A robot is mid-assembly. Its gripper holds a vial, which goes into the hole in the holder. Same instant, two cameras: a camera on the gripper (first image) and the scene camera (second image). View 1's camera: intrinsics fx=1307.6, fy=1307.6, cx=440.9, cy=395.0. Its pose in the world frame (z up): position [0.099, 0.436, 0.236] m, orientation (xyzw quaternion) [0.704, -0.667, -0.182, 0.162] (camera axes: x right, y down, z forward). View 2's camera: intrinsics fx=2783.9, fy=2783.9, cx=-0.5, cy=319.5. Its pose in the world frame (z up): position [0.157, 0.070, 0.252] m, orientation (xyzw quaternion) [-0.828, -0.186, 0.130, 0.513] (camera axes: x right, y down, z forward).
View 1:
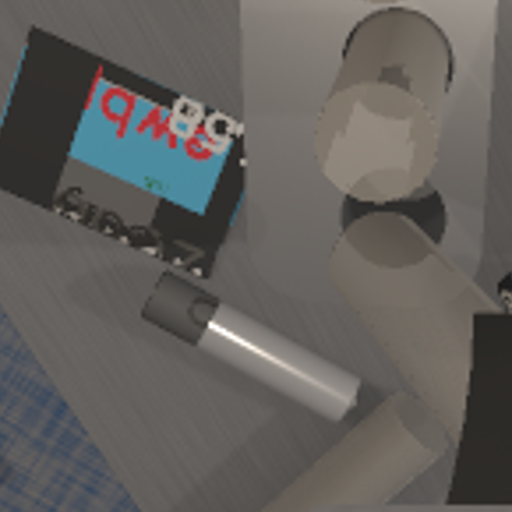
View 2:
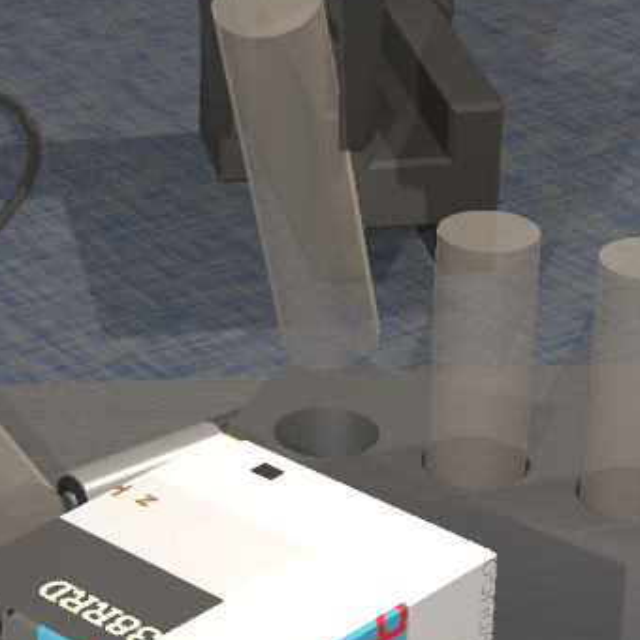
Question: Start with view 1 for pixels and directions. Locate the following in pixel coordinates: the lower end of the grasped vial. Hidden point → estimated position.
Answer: x=376, y=257
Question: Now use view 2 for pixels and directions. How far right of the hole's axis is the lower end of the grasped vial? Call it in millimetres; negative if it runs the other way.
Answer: +0.4
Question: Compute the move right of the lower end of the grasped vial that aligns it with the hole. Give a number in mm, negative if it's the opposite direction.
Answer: -0.4
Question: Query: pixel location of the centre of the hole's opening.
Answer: x=326, y=432
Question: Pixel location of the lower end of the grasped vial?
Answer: x=331, y=336
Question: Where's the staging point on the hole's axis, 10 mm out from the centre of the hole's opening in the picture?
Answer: x=328, y=377
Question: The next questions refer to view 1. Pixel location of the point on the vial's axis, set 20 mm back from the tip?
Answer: x=424, y=312
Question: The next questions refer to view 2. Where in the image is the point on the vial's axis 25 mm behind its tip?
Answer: x=311, y=230
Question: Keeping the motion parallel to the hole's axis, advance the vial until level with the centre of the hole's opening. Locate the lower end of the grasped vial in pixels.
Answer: x=328, y=428
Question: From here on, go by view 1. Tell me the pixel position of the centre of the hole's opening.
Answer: x=393, y=218
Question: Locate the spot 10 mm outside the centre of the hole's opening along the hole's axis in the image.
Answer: x=388, y=241
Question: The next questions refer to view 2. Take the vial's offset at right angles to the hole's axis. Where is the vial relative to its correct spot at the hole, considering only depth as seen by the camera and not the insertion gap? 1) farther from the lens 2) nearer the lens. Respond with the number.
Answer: 1
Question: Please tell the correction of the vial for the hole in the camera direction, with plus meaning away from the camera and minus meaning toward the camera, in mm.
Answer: -1.3 mm
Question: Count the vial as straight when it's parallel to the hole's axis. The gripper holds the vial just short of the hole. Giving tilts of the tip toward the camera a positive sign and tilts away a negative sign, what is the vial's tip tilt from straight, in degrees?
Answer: -22.8°
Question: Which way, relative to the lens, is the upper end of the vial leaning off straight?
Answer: Toward the lens
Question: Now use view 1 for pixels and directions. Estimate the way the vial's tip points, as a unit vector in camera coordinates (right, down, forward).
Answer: [-0.37, -0.46, 0.80]
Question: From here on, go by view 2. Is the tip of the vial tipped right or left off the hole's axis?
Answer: right
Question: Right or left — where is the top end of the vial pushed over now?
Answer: It is pushed over to the left.
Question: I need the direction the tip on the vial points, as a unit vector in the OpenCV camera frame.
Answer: [0.21, 0.65, 0.73]
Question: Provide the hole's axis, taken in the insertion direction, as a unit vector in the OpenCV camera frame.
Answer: [0.02, 0.90, 0.44]
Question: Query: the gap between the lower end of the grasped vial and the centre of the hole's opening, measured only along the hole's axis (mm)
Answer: 16.8
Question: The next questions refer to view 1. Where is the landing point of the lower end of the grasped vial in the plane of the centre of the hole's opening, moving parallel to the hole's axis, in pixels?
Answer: x=385, y=218
